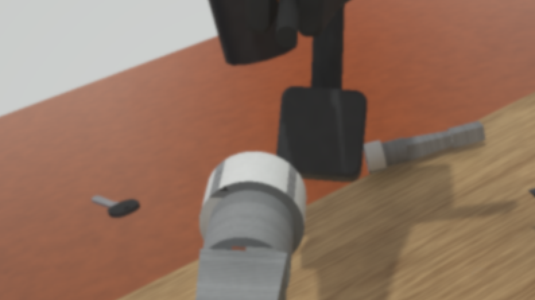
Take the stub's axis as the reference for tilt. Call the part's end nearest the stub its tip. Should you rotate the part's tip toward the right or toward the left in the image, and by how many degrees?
Toward the left, 2°

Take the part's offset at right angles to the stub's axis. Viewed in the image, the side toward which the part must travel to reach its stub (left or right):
Right
